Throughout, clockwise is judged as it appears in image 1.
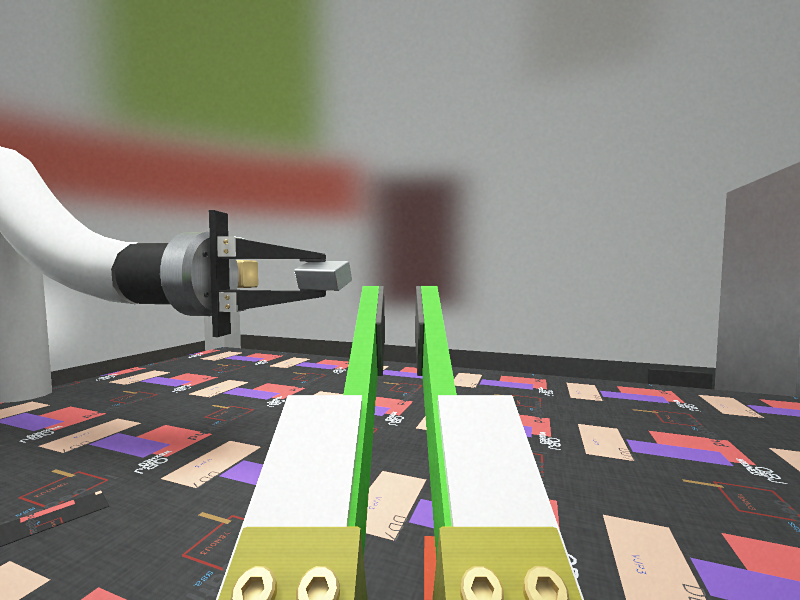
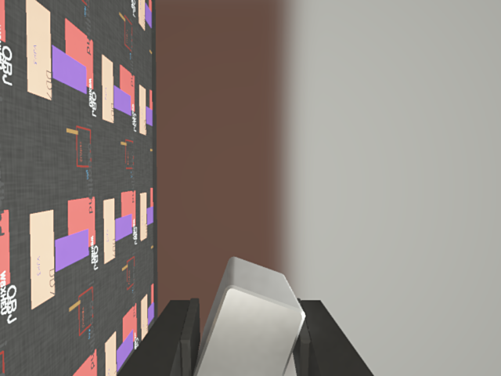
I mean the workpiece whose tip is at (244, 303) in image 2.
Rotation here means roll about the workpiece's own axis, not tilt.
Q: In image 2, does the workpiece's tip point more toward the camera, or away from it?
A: Away
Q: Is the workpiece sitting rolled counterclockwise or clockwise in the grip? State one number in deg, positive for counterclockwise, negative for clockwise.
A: 20
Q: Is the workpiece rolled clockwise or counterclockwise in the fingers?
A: Counterclockwise
